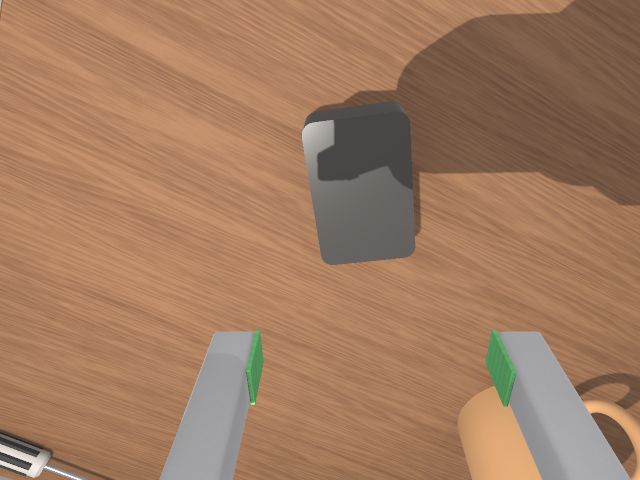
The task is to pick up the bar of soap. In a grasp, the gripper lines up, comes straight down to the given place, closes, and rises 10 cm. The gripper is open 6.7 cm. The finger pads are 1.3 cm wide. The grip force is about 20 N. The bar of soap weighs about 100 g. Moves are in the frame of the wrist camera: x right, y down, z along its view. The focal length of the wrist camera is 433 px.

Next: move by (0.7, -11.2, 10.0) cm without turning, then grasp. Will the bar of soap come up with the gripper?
No
